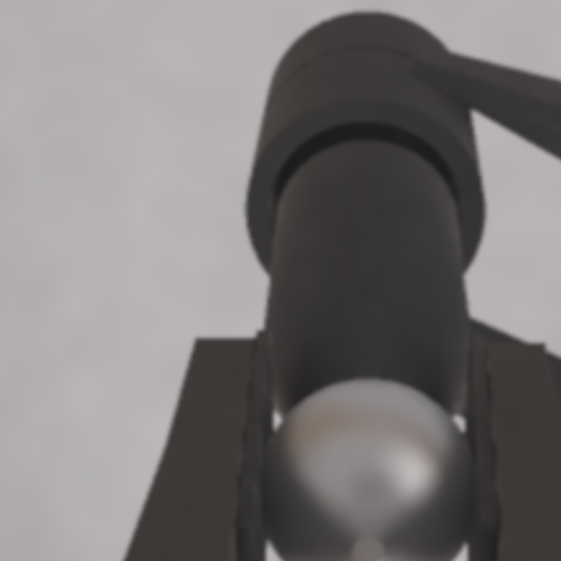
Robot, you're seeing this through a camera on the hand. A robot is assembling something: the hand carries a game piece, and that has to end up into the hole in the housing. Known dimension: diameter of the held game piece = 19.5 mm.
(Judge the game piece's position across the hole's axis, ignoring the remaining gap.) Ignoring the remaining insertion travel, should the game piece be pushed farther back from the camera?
Yes.
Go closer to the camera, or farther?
Farther.
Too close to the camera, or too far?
Too close.
